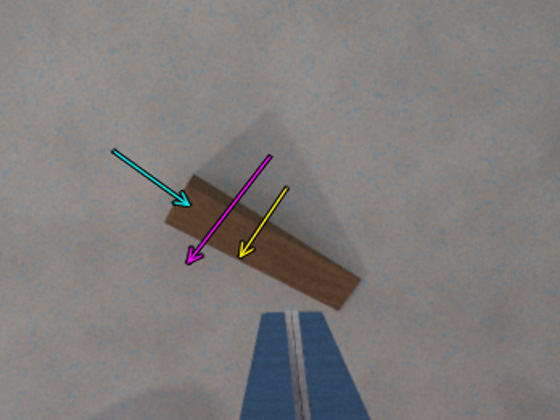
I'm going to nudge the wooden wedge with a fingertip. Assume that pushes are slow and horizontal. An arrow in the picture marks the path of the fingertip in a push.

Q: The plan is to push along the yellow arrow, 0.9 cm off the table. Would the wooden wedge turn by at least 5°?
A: Yes.
